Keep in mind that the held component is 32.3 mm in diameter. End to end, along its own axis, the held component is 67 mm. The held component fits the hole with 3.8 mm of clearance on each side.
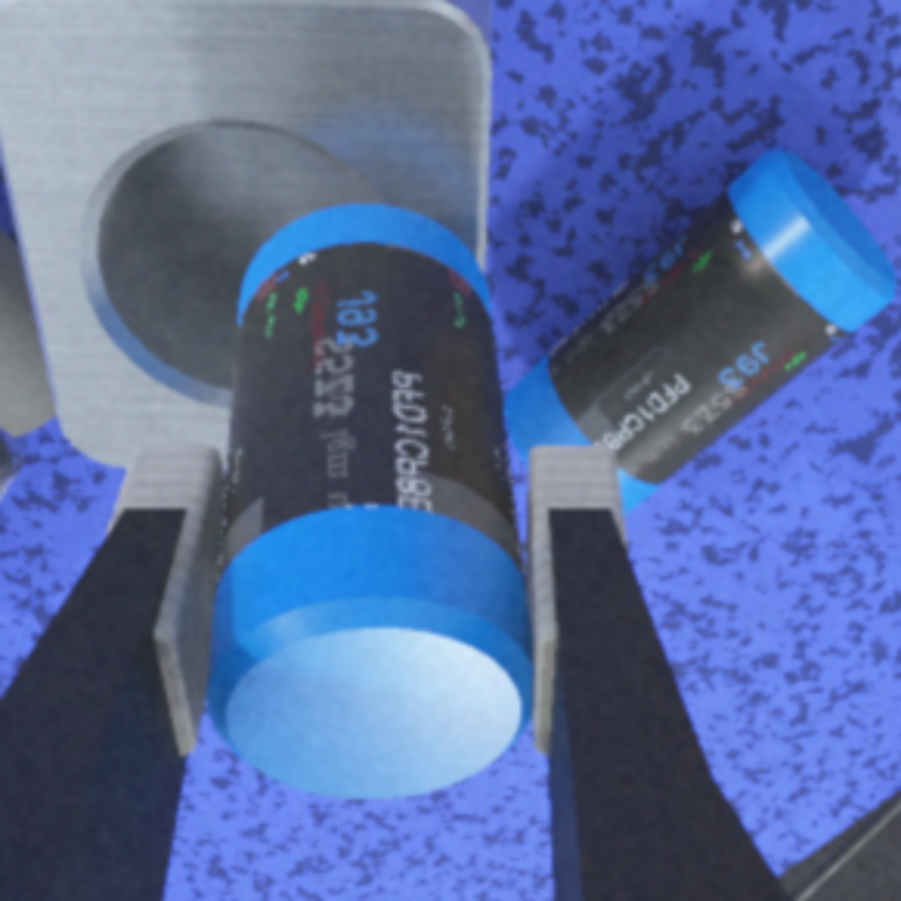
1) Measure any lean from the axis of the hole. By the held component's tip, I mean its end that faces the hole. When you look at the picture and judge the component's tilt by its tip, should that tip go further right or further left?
The tip should go further right.

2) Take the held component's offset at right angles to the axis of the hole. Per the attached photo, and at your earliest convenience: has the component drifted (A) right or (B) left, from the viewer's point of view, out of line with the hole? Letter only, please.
A

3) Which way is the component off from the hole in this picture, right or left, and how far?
Right, 16.2 mm

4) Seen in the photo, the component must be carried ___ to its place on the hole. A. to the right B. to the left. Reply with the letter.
B

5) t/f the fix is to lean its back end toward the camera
true

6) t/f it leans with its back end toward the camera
false

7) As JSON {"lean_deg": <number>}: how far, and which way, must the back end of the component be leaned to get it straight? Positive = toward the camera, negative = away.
{"lean_deg": 6}
